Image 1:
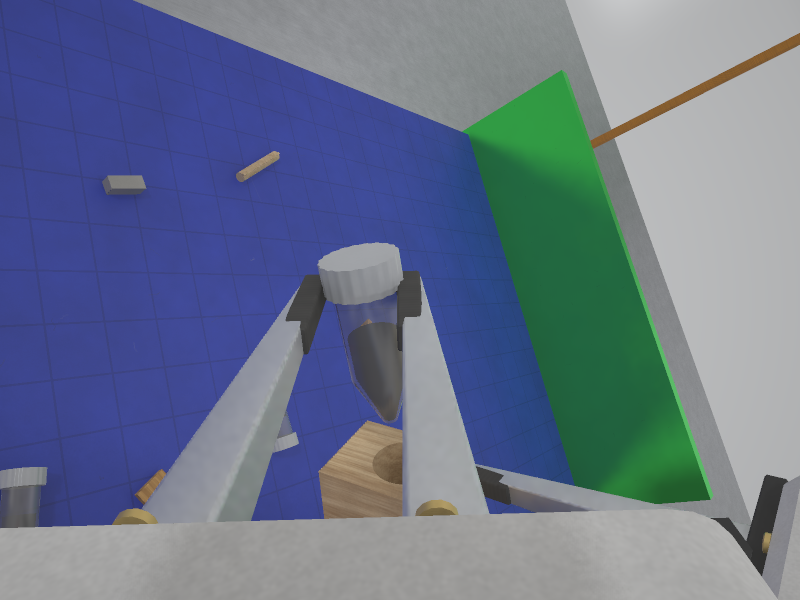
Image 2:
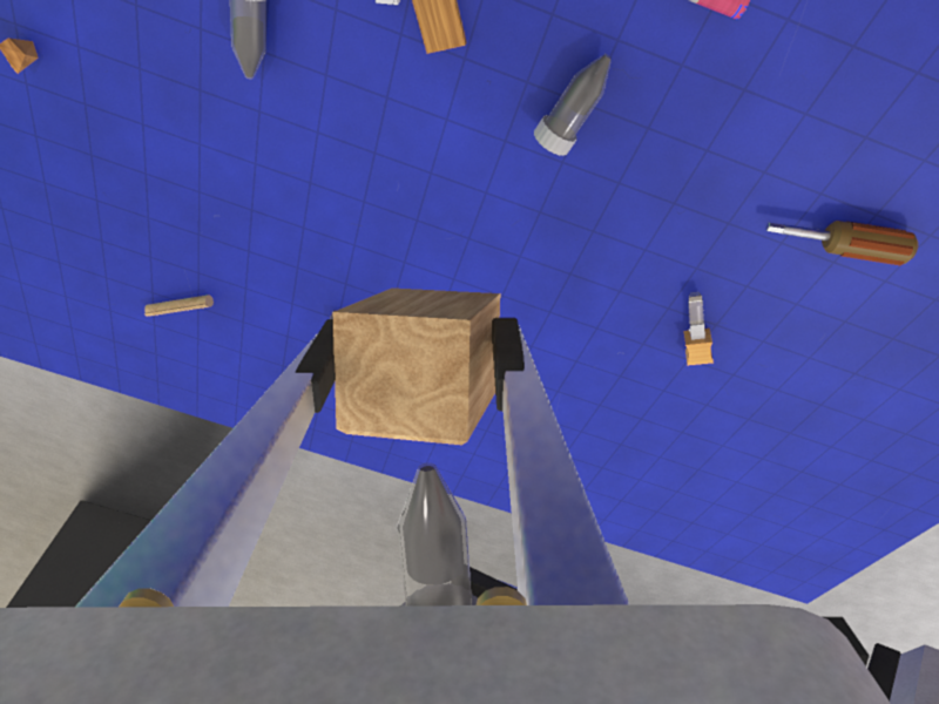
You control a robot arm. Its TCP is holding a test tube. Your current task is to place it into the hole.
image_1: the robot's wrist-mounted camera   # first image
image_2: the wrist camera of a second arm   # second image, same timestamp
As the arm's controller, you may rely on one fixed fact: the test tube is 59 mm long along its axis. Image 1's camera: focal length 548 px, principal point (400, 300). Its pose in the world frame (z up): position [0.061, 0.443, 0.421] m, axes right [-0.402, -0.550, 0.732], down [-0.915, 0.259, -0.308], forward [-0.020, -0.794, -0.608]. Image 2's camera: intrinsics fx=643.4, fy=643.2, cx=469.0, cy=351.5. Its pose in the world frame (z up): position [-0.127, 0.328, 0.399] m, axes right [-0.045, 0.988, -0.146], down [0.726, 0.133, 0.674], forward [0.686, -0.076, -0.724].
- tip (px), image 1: (390, 419)
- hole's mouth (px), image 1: (404, 462)
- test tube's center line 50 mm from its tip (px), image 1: (363, 285)
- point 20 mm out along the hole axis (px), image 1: (402, 414)
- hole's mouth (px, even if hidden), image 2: (425, 419)
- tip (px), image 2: (427, 467)
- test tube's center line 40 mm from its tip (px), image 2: (437, 585)
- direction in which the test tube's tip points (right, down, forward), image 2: [-0.06, -0.95, -0.32]
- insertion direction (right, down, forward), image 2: [0.02, -0.97, -0.23]
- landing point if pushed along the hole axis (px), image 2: (427, 412)
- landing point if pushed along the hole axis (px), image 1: (392, 456)

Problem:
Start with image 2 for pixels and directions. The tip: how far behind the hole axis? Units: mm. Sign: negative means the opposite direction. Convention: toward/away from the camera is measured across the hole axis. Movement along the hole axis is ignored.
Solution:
5.2

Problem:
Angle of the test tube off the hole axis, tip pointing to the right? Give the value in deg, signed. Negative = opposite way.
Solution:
-5

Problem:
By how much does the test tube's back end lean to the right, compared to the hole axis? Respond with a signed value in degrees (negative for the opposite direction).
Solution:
5

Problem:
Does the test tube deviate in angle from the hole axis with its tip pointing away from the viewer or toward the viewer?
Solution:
toward

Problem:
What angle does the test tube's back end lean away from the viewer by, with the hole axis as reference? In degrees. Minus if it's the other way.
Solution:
5
